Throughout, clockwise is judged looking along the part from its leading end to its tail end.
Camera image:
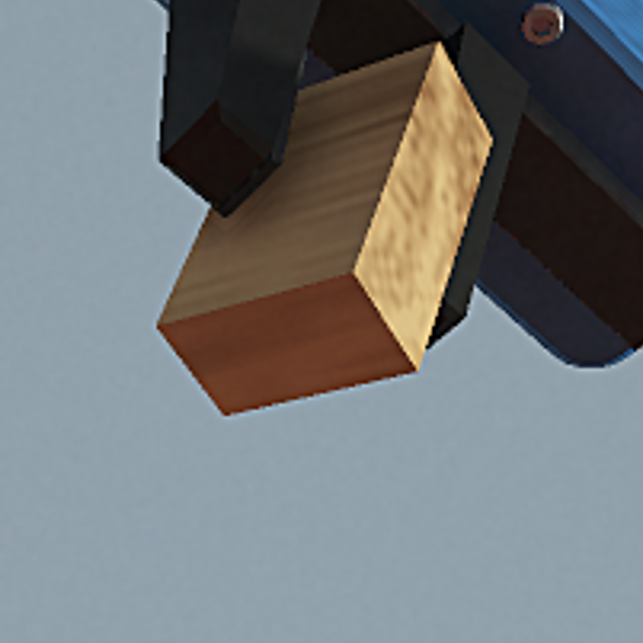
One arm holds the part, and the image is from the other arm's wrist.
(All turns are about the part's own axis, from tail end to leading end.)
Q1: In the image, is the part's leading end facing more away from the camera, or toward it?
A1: toward
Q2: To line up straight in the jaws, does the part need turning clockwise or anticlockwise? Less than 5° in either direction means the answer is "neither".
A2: anticlockwise
